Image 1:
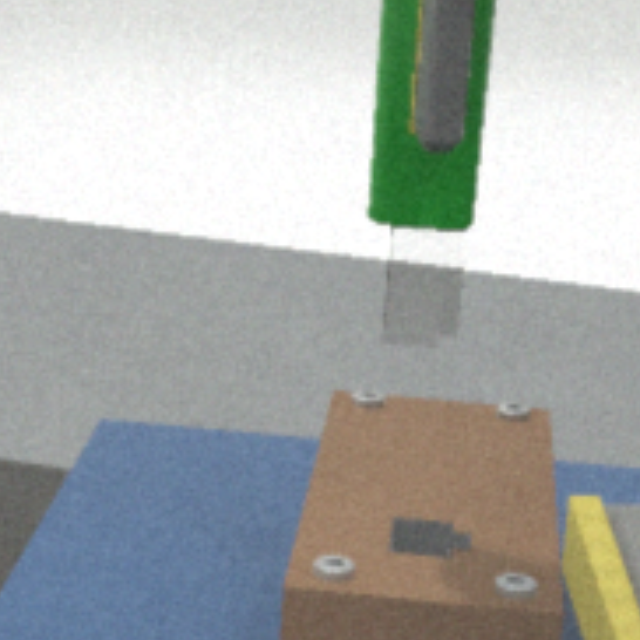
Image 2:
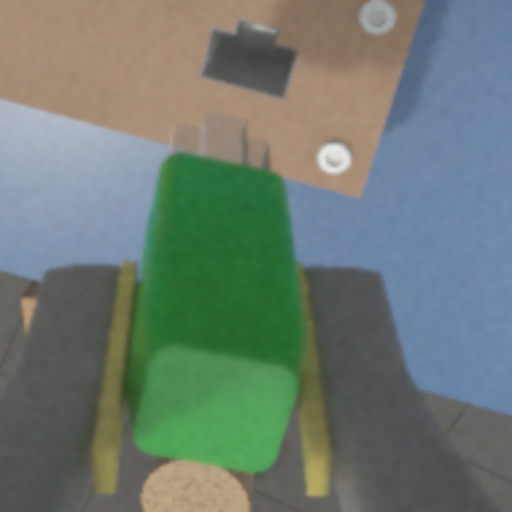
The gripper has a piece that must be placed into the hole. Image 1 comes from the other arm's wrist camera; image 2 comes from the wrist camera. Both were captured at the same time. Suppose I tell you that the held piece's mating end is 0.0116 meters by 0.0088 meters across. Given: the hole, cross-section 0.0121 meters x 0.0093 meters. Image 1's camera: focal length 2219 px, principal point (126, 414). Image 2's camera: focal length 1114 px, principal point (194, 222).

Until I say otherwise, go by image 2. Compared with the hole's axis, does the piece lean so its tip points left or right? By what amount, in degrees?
left, 8°

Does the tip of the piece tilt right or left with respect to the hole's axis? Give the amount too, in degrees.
left, 8°

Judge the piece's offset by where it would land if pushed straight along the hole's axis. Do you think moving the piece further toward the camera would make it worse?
No

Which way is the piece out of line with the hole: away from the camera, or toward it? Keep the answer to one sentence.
It is out of line away from the camera.

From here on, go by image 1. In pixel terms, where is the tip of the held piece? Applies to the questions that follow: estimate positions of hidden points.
(412, 325)

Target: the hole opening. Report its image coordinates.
(421, 537)

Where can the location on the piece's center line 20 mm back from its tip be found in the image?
(425, 170)

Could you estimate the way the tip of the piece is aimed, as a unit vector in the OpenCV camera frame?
[-0.02, 0.90, 0.44]

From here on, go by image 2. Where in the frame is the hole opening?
(248, 63)

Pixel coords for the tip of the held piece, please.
(215, 155)

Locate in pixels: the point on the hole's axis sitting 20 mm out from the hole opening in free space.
(229, 110)

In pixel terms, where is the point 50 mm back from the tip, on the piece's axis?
(214, 401)

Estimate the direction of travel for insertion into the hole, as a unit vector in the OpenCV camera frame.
[0.16, -0.42, 0.89]

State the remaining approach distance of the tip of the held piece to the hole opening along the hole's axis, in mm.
27.2 mm

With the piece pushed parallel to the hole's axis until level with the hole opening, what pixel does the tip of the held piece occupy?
(242, 86)

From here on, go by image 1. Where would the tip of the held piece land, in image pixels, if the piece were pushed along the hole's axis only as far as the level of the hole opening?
(394, 534)

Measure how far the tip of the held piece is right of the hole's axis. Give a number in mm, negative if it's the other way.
-3.5
